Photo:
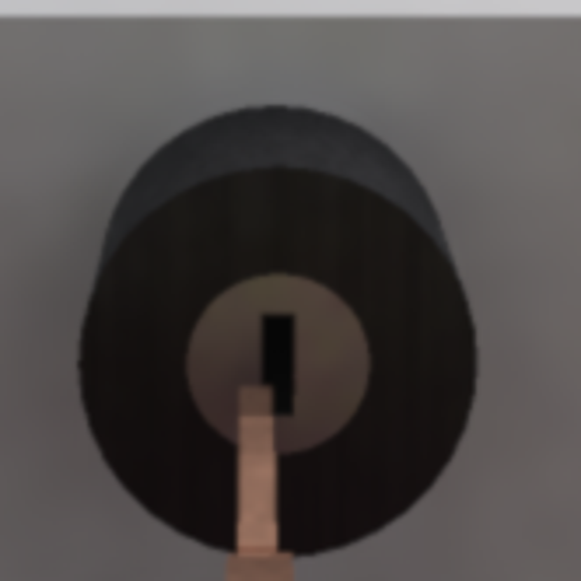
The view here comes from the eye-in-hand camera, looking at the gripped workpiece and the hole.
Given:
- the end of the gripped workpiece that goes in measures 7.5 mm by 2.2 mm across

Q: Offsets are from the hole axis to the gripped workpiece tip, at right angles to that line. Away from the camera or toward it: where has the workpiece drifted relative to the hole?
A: Away from it
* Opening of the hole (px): [278, 364]
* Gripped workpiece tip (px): [255, 401]
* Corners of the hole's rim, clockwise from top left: [261, 312], [294, 312], [294, 415], [261, 415]
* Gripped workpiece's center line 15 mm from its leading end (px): [257, 540]
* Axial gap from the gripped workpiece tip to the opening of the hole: 2 mm
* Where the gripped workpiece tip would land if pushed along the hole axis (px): [255, 384]
